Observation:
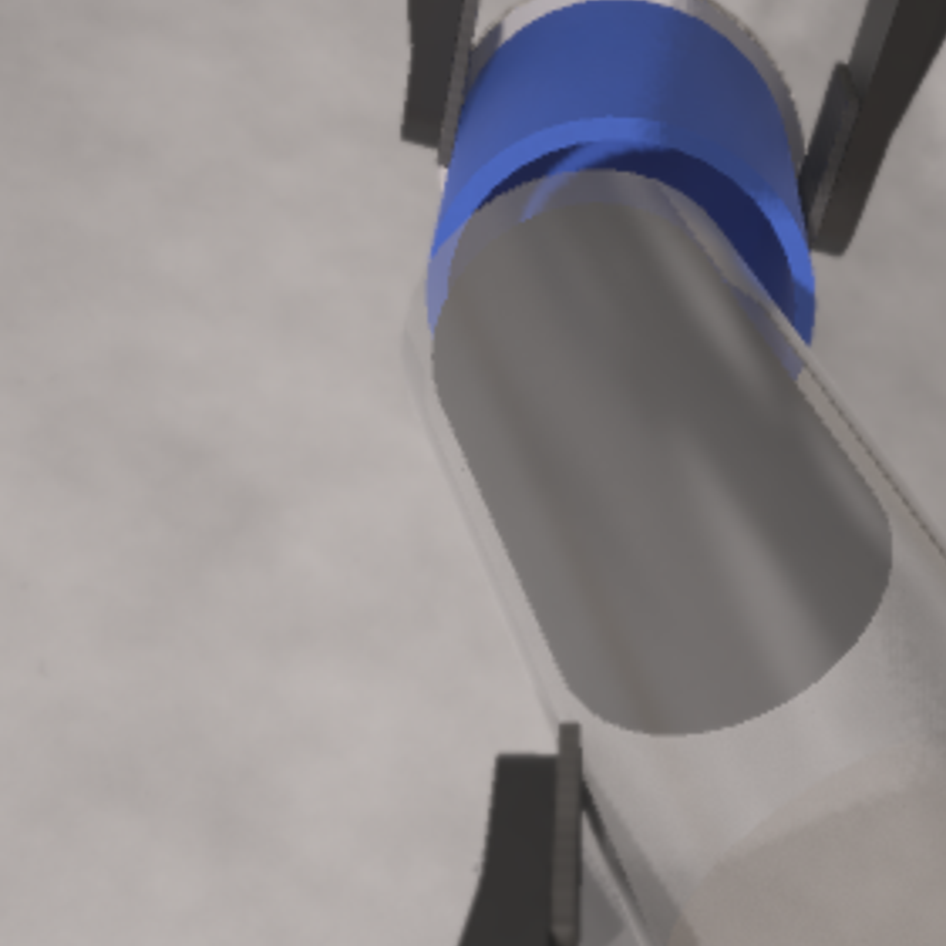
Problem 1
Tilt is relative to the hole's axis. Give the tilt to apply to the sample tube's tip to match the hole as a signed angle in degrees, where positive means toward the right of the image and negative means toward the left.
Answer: +19°
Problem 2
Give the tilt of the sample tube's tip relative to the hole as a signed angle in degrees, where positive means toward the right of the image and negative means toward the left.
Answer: -19°
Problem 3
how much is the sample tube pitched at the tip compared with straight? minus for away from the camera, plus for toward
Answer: +3°
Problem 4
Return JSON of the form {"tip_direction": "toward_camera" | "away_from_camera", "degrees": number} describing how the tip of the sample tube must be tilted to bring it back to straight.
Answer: {"tip_direction": "away_from_camera", "degrees": 3}
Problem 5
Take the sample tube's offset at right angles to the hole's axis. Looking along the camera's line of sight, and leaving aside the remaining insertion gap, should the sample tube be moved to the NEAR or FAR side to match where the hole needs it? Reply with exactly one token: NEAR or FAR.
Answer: FAR
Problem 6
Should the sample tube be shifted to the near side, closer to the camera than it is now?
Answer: No
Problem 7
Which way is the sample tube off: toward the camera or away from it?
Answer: Toward the camera, 1.7 mm.
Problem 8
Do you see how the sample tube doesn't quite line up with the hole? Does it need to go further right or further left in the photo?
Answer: It needs to go further right.
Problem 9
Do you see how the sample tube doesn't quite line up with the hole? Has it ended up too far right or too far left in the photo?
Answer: It's ended up too far left.
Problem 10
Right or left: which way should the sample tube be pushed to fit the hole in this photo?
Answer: It should be pushed to the right.
